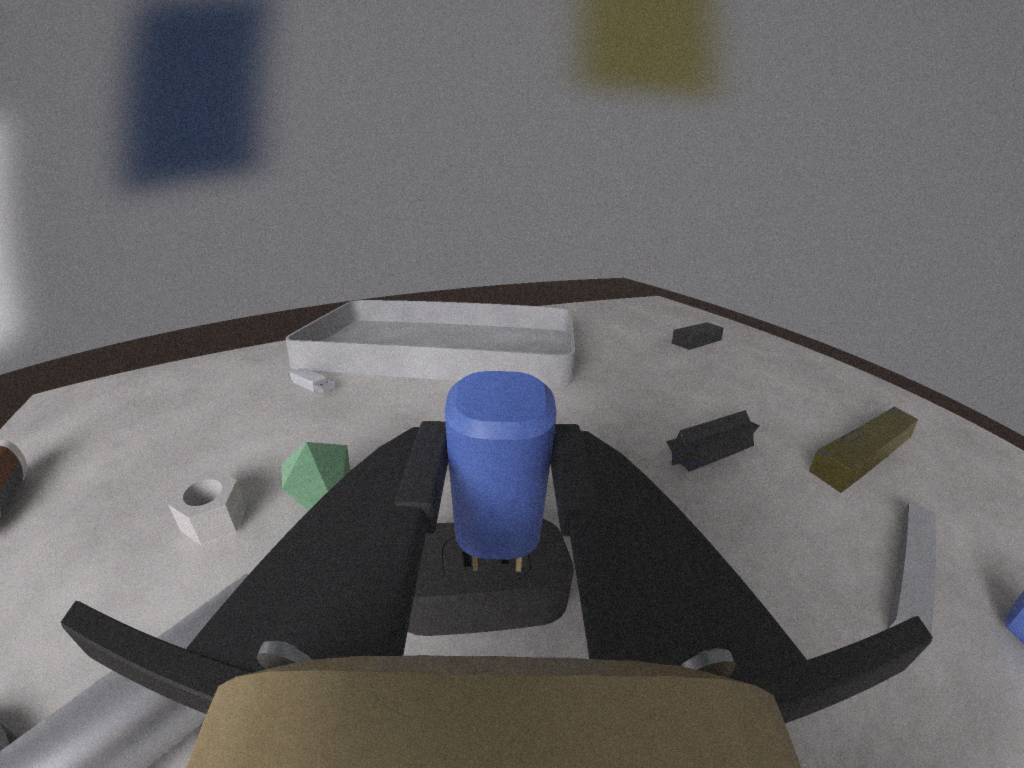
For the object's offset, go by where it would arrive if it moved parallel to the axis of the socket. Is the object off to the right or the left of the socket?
It's off to the right.
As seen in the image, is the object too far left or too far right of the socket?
Too far right
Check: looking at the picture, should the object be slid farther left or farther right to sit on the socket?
Farther left
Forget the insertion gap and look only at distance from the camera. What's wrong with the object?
Too close to the camera.
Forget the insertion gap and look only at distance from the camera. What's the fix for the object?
Move it away from the camera.
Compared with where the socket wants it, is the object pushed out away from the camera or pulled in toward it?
Pulled in
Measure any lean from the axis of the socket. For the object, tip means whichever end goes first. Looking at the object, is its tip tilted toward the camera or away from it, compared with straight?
away
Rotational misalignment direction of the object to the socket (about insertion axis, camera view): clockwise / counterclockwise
clockwise
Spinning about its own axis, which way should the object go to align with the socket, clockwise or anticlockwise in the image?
It should go anticlockwise.
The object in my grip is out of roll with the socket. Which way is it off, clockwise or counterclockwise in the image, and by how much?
Clockwise, by 9°.
